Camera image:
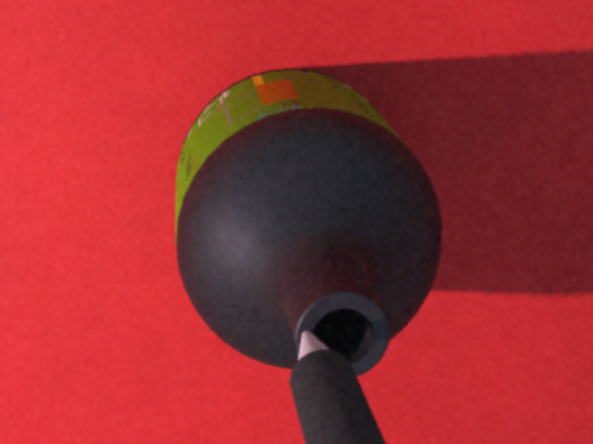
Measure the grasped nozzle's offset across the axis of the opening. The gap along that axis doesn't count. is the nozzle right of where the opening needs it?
no

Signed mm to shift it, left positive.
-6.8 mm

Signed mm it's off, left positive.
6.8 mm

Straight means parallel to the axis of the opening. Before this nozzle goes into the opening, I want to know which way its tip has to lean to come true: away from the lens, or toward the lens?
Toward the lens

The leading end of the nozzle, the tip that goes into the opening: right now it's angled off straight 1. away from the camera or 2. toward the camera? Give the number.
1

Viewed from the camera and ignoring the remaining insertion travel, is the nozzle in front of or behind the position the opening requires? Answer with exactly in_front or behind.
in_front

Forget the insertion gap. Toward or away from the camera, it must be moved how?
Away from the camera

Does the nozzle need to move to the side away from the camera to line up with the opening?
Yes
